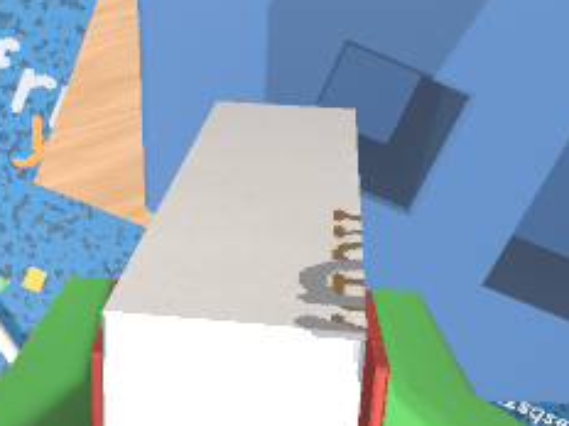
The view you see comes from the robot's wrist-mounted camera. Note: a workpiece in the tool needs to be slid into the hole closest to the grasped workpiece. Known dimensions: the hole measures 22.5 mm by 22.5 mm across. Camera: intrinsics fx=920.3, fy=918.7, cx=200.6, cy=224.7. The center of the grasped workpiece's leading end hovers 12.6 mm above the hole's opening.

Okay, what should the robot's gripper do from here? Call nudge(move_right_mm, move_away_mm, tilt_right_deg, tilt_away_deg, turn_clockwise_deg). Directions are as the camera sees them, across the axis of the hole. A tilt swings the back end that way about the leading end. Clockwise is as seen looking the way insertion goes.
nudge(17.0, 0.3, 3, 2, 21)
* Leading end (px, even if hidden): (281, 170)
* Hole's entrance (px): (379, 130)
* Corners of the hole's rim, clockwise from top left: (348, 45), (470, 97), (409, 211), (292, 163)
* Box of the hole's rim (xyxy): [292, 45, 470, 211]
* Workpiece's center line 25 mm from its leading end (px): (270, 225)
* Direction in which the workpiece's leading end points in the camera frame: [0.14, -0.36, 0.92]
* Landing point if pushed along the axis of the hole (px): (281, 146)
